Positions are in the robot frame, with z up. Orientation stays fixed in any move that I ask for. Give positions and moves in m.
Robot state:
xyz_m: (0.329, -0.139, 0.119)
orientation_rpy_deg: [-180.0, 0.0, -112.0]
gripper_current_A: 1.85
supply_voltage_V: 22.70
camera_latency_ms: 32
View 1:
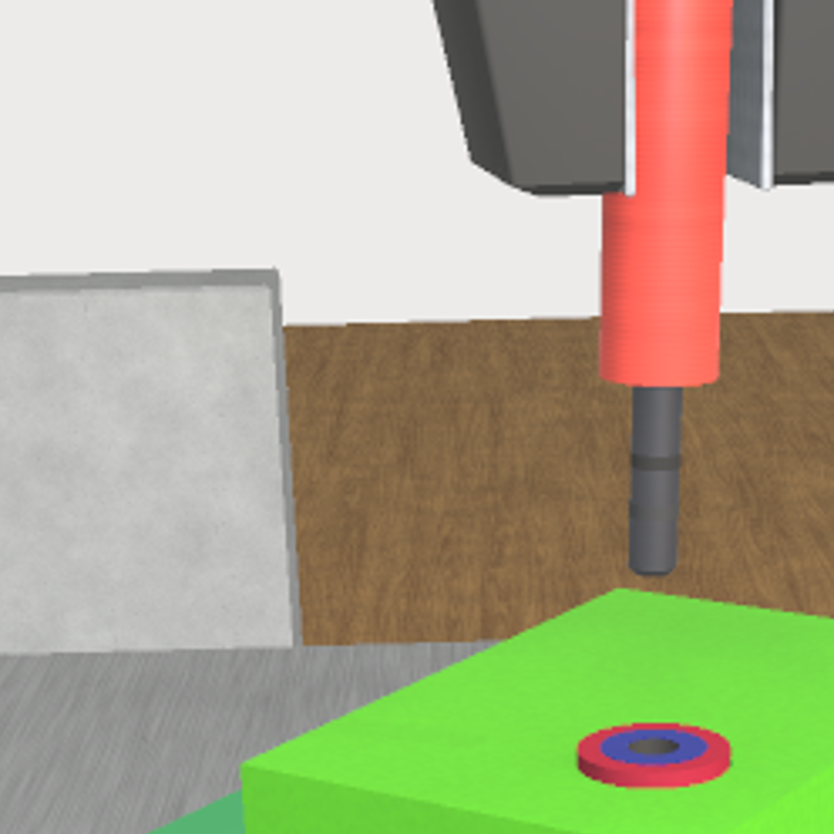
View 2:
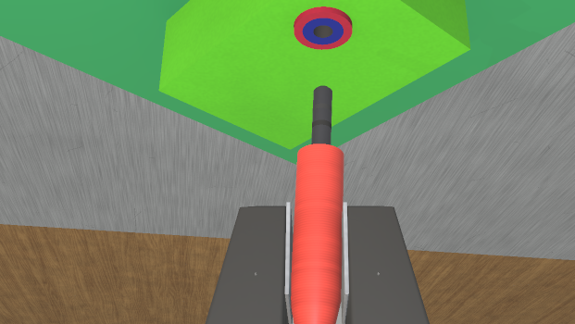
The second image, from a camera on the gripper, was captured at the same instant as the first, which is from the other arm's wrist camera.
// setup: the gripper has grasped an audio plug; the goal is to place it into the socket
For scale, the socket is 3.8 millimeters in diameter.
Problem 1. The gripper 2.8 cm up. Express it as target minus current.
(0.000, 0.000, 0.028)

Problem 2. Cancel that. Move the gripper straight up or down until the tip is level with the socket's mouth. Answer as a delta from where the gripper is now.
(0.000, 0.000, -0.013)
